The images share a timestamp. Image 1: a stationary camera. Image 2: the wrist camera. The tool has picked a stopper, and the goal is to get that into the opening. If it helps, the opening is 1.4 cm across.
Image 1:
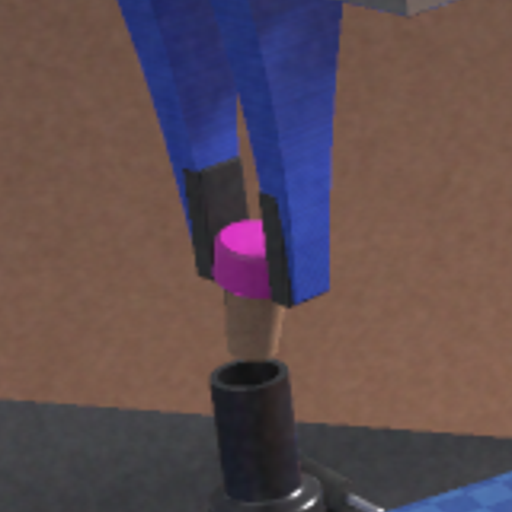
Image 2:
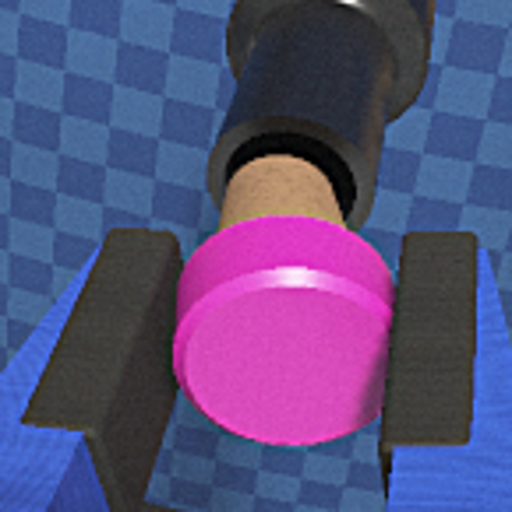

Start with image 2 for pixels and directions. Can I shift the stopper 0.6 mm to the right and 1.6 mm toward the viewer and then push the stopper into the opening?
Not yet. That move goes the wrong way. Tilt the stopper's rear end 9° to the left and 8° away from the viewer, pivoting on its tip. Move the stopper 0.6 mm to the right and 1.6 mm away from the viewer. Then slide it straight in.

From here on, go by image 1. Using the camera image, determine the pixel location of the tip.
[251, 349]

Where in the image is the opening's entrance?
[248, 373]

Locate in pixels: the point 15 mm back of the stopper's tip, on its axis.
[255, 290]

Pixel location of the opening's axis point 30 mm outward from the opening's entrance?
[232, 249]

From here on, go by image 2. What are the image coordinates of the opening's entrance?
[289, 186]

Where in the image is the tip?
[279, 202]

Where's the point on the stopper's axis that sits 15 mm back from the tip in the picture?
[285, 283]

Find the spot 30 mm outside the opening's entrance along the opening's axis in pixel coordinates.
[238, 376]

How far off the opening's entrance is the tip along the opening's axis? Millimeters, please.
5.4 mm

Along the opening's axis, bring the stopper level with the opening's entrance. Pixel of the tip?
[287, 173]

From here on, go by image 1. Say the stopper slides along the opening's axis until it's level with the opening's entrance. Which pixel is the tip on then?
[254, 371]

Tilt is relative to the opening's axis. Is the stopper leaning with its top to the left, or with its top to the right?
Top to the right

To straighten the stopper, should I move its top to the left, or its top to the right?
Top to the left
